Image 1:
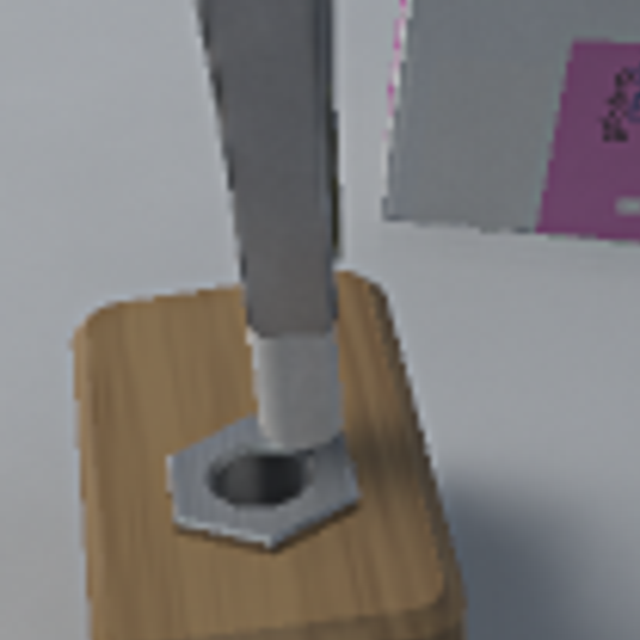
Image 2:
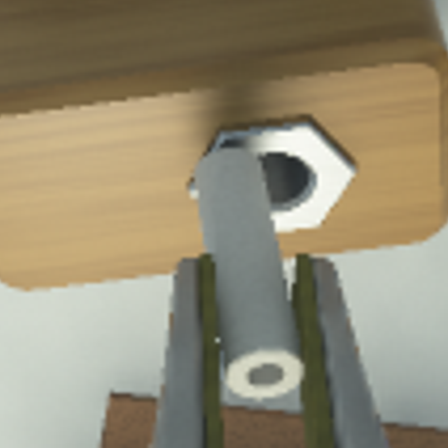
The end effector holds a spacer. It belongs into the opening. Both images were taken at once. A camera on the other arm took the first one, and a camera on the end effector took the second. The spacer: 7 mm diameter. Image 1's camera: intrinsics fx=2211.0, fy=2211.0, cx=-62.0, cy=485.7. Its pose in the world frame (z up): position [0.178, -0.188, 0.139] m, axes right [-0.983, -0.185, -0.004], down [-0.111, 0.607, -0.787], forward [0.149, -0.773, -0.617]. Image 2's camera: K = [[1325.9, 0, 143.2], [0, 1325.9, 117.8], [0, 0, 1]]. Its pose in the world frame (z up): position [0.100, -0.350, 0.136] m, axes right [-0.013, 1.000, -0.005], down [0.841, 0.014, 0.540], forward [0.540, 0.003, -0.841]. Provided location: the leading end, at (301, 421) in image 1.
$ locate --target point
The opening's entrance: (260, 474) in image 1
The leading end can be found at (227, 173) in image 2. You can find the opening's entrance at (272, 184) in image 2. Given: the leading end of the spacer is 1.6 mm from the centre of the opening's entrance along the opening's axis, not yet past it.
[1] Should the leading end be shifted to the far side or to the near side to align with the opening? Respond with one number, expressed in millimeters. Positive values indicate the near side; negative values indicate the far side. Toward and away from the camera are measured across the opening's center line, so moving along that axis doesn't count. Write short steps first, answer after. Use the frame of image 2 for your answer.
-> Image 2: leading end at (227, 173), opening at (272, 184)
Image 1: leading end at (301, 421), opening at (260, 474)
Let g be the gap along the axis, d the offset away from image 2's camera, and s the offset to the right in image 2
s ≈ -4.4 mm
In image 2 it looks -1.6 mm out along the axis: 0.72 g + 0.69 d + 0.02 s = -1.6
In image 1 it looks 3.9 mm across the axis (right is positive): -1.0 d = 3.9
Solving: g = 1.6 mm, d = -3.9 mm
Answer: -3.9
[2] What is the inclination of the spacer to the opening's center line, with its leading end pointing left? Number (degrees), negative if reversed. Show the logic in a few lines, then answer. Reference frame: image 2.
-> Leading end at (227, 173)
20 mm back along its center line: (257, 330)
If it were straight, that would be at (243, 332)
The difference has a component of 13.8 px right
At about 11.27 px/mm, that's 13.8 / 11.27 = 1.2 mm
Its tail end leans asin(1.2 / 20) = 3° that way, so its leading end points left
Answer: 3
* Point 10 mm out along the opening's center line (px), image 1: (249, 378)
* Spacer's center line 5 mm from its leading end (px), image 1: (297, 376)
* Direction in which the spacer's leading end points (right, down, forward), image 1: [0.18, 0.74, 0.65]
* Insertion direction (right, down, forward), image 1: [0.18, 0.77, 0.61]
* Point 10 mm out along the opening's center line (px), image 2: (282, 257)
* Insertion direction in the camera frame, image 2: [-0.02, -0.68, 0.73]
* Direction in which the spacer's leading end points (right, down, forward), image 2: [-0.08, -0.67, 0.74]
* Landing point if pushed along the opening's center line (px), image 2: (226, 161)
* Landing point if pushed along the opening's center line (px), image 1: (303, 436)
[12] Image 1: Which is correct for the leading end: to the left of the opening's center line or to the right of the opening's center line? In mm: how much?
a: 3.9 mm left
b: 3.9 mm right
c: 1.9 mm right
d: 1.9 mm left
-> b
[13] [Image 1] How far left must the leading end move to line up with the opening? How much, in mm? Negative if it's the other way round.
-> 3.9
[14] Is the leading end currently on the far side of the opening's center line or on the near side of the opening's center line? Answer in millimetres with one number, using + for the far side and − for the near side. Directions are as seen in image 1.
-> 4.4
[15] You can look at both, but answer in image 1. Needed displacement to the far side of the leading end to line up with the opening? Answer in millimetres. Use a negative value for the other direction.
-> -4.4
